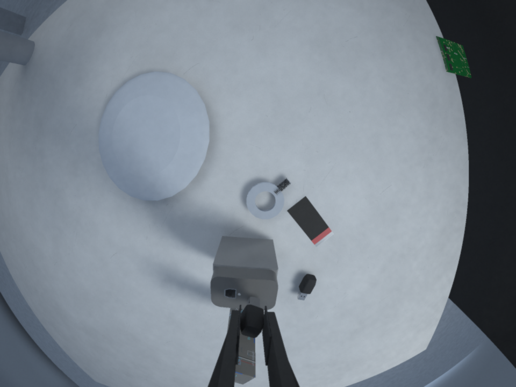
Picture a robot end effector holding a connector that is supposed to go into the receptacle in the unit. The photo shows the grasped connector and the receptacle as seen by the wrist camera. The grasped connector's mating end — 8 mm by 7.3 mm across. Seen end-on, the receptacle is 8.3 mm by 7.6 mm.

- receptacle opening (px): (230, 293)
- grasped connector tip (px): (253, 300)
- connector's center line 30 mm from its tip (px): (251, 331)
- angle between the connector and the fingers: 15°
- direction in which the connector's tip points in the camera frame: [0.01, -0.23, 0.97]
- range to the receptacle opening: 15.8 cm
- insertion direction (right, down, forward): [-0.01, -0.23, 0.97]
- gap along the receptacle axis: 1 mm
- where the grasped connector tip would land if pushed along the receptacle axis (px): (253, 299)

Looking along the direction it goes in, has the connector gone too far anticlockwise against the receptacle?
No

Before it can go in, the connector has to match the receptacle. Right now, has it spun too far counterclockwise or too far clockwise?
clockwise

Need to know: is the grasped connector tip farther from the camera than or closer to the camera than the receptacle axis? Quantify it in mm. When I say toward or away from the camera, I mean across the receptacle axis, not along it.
farther, 4 mm

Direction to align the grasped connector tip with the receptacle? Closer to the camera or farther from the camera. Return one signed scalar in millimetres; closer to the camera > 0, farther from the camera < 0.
4

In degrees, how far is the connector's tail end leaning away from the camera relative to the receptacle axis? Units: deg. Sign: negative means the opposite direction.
0
